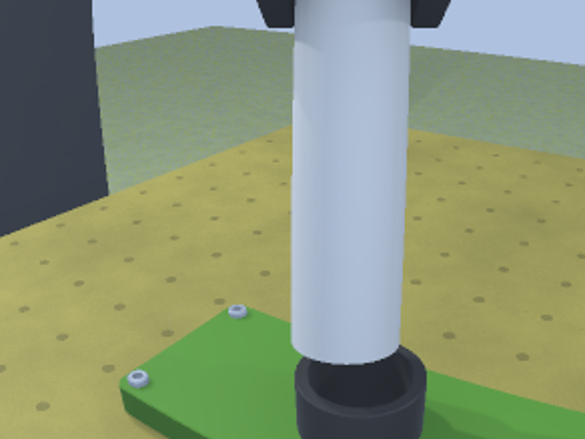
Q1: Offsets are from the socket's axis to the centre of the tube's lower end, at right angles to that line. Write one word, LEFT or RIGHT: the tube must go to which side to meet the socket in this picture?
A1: RIGHT

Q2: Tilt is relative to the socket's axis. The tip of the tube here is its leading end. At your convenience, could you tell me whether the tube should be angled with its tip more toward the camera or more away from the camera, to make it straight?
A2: Away

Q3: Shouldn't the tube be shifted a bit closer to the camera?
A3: Yes

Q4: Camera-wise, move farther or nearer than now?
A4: Nearer
